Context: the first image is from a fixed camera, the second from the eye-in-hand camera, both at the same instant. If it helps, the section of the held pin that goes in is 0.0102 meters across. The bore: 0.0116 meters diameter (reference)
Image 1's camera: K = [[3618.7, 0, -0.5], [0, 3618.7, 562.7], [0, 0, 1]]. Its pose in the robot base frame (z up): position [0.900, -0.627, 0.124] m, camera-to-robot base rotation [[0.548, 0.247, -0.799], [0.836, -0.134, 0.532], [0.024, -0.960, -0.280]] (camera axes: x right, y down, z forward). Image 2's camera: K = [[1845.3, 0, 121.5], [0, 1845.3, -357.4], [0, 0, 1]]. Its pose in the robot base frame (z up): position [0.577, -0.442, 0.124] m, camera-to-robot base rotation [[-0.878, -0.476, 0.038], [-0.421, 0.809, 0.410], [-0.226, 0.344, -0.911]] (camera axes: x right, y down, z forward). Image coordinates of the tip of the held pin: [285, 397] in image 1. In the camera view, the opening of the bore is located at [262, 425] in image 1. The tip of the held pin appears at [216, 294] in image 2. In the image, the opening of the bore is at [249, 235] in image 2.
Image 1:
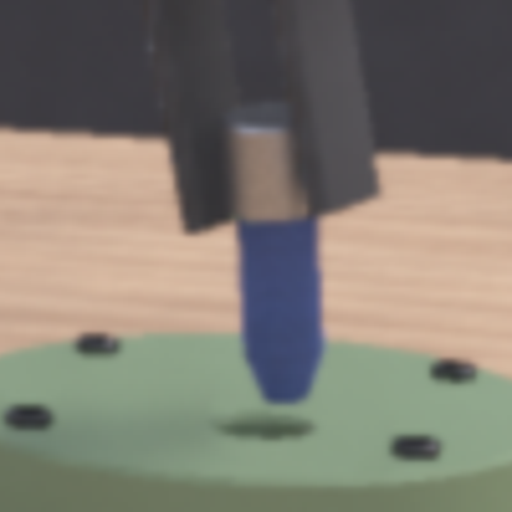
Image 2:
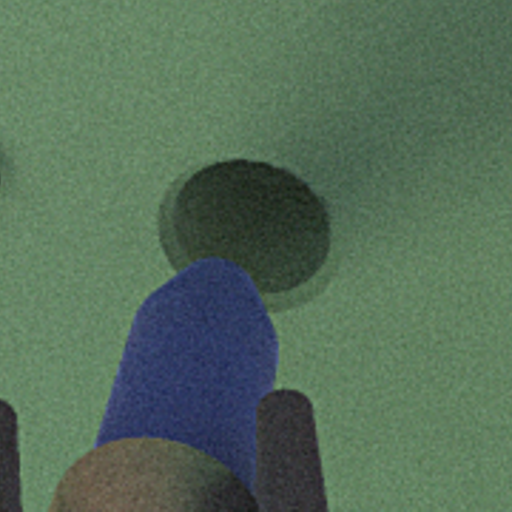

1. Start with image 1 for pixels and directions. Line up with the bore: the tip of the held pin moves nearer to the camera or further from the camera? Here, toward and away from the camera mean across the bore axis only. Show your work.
Image 1: tip at [285, 397], bore at [262, 425]
Image 2: tip at [216, 294], bore at [249, 235]
Let g be the gap along the axis, d the offset away from image 1's camera, and s the offset to the right in image 1
s ≈ 2.7 mm
In image 1 it looks 3.7 mm out along the axis: 0.97 g + 0.24 d = 3.7
In image 2 it looks -1.2 mm across the axis (right is positive): 0.6 d - 0.8 s = -1.2
Solving: g = 3.4 mm, d = 1.6 mm
=> Nearer
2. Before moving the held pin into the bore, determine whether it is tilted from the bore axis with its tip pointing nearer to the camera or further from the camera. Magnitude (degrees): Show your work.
If it were straight, the held pin would be seen about 76° from end-on
It's seen about 71° from end-on
Its back end leans 76 - 71 = 5° nearer to the camera, so its tip points further from the camera
=> Further, 5°
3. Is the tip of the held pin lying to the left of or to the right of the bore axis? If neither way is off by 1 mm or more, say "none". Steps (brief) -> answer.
Tip at [285, 397], bore at [262, 425]
Gap along the axis ≈ 3.4 mm
Pushed straight in, it lands at [284, 423]
Its miss has a component of 22.0 px to the right
Scale that way ≈ 8.03 px/mm
Offset = 22.0 / 8.03 = 2.7 mm
=> Right
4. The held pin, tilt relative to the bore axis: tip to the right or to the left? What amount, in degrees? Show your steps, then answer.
Tip at [285, 397]
30 mm back along its center line: [274, 164]
If it were straight, that would be at [297, 158]
The difference has a component of 22.0 px to the left
At about 8.21 px/mm, that's 22.0 / 8.21 = 2.7 mm
Its back end leans asin(2.7 / 30) = 5° that way, so its tip points to the right
=> Right, 5°
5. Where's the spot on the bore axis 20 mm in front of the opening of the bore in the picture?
[269, 268]
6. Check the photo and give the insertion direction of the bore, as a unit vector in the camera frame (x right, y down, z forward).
[-0.02, 0.96, 0.28]
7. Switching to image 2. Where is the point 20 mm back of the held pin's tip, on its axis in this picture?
[171, 480]
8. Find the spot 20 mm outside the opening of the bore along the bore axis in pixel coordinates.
[196, 440]
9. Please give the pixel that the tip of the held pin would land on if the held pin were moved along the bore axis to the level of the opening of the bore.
[225, 263]
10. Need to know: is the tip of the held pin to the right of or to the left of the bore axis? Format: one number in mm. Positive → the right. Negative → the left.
-1.2
